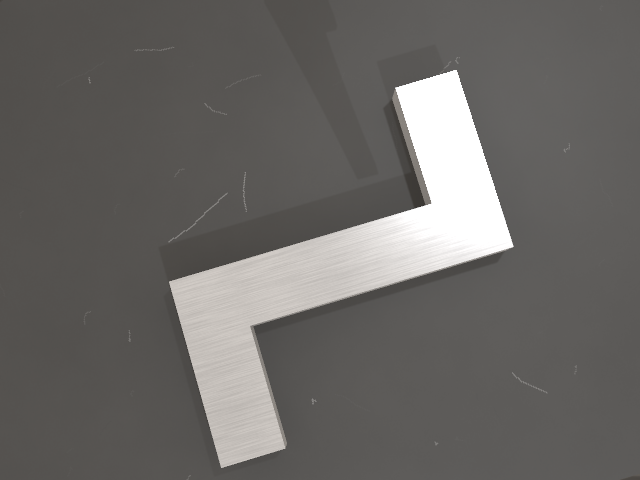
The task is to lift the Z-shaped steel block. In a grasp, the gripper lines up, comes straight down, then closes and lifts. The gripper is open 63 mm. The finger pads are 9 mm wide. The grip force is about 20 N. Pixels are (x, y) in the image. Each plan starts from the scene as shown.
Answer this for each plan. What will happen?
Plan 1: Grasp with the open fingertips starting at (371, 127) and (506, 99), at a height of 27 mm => The fingers miss it, and close on air.
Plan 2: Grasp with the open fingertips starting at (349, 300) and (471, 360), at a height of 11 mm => A finger hits the Z-shaped steel block on the way in.
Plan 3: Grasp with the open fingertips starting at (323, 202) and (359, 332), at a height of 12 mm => It's held firmly, and lifts cleanly.
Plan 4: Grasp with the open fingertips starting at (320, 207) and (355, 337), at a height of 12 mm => It's held firmly, and lifts cleanly.
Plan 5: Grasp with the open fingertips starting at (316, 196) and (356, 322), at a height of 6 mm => It's held firmly, and lifts cleanly.
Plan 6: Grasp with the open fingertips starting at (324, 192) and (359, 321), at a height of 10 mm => It's held firmly, and lifts cleanly.
